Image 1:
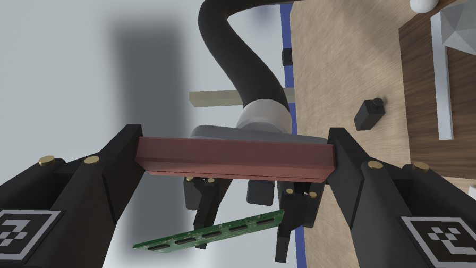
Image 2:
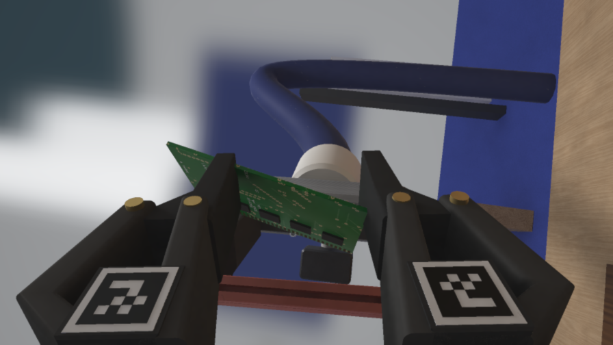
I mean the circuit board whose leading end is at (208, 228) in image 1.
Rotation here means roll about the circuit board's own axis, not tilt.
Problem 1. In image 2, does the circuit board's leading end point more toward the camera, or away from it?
Away
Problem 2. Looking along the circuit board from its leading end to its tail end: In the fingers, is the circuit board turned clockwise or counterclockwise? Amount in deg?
21° counterclockwise
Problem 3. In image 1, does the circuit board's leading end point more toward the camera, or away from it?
Toward
